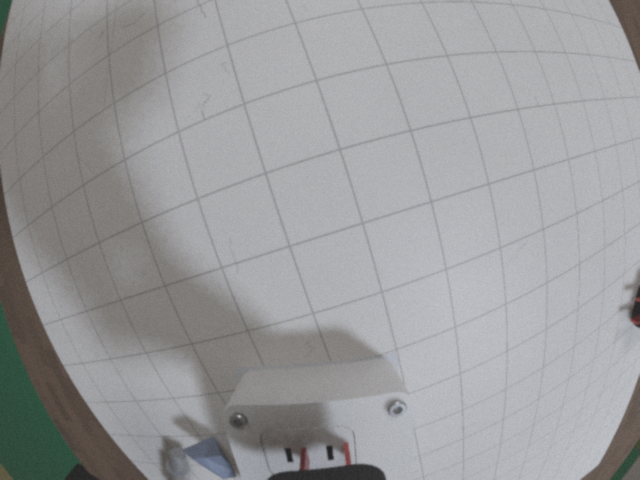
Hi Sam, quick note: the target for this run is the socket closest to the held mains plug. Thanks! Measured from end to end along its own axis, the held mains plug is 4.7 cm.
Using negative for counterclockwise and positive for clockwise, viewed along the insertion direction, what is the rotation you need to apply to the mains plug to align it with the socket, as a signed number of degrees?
+3°
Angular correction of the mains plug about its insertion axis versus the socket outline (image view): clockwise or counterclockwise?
clockwise
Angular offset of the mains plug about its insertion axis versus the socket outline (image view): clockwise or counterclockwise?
counterclockwise
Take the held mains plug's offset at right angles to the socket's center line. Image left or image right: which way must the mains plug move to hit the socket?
Image left
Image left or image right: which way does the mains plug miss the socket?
Image right
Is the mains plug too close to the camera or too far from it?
Too close
